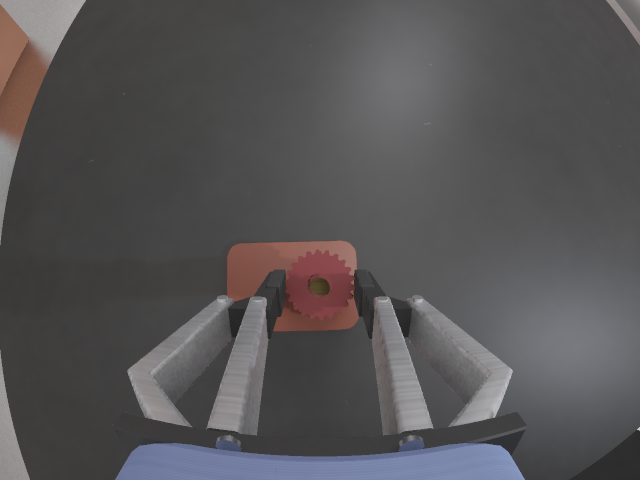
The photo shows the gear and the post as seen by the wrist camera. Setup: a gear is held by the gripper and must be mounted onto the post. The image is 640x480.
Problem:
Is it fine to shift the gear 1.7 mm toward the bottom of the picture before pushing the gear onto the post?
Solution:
Not yet. Tilt the gear's tail end 6° right and 8° toward the top of the picture, pivoting on its lower end. Then make that move, and push it straight on.
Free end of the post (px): (319, 287)
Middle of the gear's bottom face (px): (320, 284)
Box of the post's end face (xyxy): [309, 277, 329, 297]
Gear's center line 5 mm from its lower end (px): (319, 284)
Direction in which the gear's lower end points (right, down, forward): [0.08, 0.07, 0.99]
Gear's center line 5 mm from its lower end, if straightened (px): (320, 283)
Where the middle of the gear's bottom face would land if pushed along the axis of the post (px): (320, 284)
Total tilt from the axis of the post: 10°
